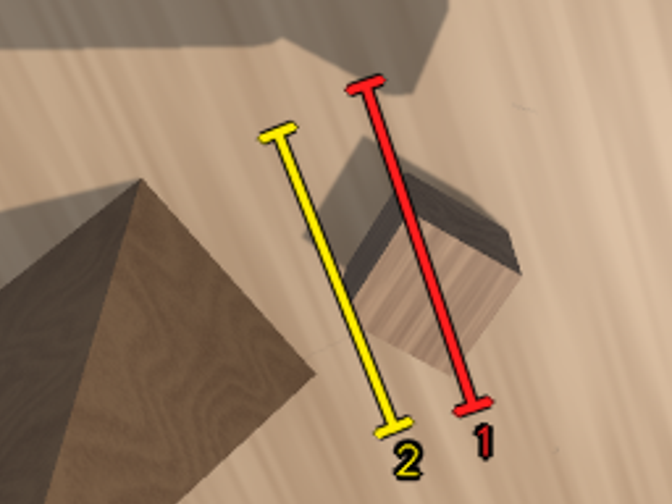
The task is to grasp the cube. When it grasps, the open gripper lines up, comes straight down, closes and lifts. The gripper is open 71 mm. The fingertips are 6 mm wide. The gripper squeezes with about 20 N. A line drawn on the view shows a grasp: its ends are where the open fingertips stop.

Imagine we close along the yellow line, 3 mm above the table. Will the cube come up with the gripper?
No.
